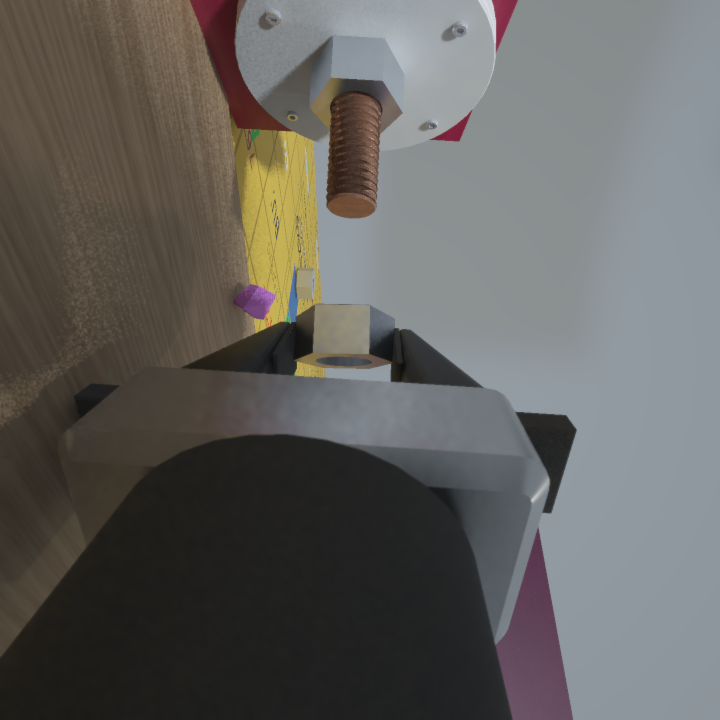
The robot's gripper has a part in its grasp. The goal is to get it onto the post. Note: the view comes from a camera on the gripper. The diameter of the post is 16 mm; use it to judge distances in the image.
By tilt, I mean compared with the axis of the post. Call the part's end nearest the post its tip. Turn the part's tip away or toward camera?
toward
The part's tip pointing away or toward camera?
away
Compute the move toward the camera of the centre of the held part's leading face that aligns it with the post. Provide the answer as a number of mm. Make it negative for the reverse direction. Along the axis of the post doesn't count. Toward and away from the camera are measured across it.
0.0
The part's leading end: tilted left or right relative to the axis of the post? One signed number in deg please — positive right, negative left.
-1
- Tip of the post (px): (351, 208)
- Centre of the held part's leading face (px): (345, 316)
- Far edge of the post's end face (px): (350, 218)
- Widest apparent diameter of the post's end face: 47 px
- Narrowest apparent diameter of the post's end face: 22 px
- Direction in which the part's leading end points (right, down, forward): [0.02, -0.98, 0.17]
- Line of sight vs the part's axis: 74 deg
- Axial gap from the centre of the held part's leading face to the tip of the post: 33.9 mm
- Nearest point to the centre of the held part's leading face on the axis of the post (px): (345, 316)
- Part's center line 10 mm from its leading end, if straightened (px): (343, 350)
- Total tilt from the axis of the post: 4 deg
